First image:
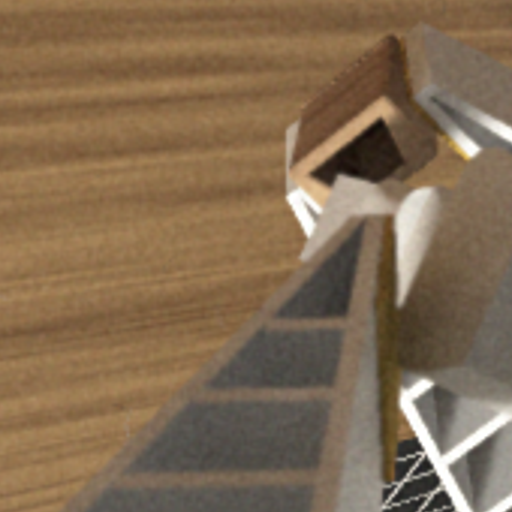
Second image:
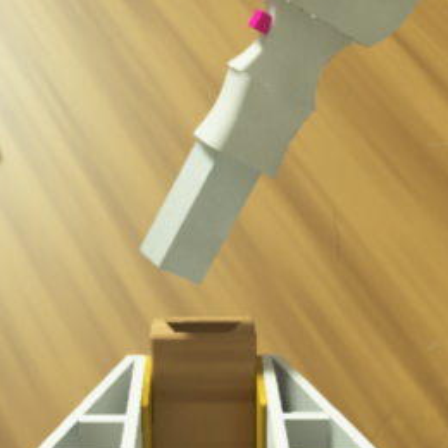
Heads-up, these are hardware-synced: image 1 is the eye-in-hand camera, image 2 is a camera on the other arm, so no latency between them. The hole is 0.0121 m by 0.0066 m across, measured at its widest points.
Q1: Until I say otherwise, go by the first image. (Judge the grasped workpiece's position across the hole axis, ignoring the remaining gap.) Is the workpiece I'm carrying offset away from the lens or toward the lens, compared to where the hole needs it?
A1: It's offset away from the lens.

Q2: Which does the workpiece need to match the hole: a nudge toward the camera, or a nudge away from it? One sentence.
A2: It needs a nudge toward the camera.

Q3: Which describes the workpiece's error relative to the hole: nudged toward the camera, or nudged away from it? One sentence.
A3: It's nudged away from the camera.

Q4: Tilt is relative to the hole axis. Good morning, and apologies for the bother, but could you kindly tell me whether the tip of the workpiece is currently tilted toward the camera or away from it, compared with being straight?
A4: Away

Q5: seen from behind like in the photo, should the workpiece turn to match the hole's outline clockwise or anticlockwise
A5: clockwise

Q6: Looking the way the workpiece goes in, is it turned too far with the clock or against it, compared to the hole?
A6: Against it

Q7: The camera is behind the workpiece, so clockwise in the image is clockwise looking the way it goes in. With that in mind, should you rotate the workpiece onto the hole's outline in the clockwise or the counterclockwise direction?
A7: Rotate it in the clockwise direction.

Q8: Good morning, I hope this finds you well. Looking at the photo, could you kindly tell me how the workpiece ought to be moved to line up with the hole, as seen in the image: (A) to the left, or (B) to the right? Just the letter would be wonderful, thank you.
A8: B

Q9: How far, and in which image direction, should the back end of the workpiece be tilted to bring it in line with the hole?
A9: 18° to the left

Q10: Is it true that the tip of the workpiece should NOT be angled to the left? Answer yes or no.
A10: yes

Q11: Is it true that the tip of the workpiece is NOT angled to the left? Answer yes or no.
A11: no
